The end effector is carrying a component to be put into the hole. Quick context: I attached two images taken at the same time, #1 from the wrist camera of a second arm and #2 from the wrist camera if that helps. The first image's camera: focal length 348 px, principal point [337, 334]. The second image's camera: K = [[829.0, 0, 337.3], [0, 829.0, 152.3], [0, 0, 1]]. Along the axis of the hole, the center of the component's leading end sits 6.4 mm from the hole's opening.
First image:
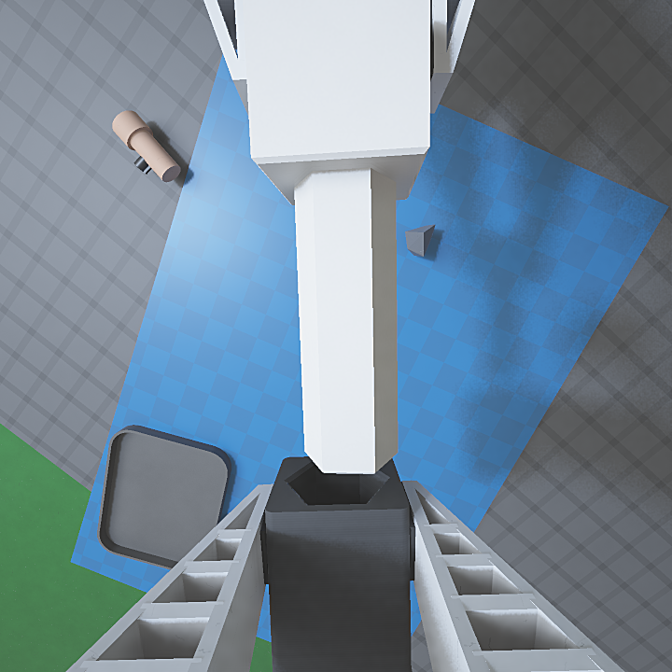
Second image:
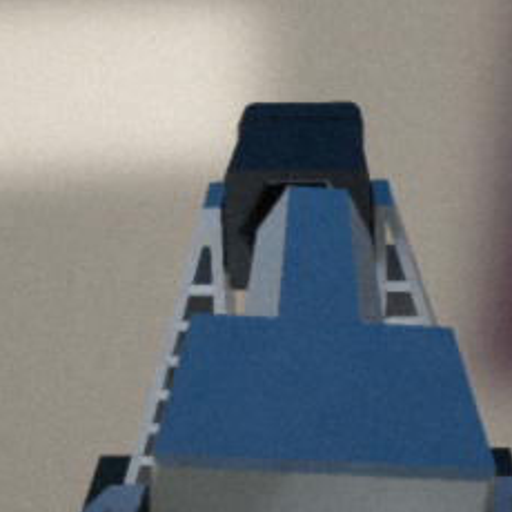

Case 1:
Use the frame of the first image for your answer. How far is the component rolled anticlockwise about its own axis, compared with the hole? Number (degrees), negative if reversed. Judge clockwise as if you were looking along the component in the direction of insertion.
-5
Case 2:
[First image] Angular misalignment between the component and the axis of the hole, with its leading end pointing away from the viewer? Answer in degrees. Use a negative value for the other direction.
2
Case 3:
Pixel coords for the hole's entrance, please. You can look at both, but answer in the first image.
[337, 478]
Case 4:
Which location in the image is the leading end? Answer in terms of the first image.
[350, 454]
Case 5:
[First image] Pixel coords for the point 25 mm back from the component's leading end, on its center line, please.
[348, 369]
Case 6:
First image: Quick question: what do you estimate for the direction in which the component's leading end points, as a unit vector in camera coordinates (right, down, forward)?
[0.03, 0.99, 0.11]
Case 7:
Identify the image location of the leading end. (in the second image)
[314, 232]
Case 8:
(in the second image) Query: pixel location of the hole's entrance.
[297, 230]
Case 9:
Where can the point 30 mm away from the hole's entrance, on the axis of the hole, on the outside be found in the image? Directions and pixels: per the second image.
[294, 280]
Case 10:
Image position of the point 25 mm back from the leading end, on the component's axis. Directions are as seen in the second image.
[314, 279]
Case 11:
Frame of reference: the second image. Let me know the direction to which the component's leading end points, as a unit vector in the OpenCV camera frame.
[-0.03, -0.30, 0.95]
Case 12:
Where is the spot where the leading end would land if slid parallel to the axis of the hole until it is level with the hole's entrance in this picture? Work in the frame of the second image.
[314, 223]
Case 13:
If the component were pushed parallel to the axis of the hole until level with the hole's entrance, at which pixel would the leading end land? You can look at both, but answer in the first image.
[351, 475]
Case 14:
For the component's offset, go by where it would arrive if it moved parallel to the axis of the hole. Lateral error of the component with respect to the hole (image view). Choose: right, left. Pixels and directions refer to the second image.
Right
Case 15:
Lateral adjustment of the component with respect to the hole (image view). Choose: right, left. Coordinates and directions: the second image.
Left
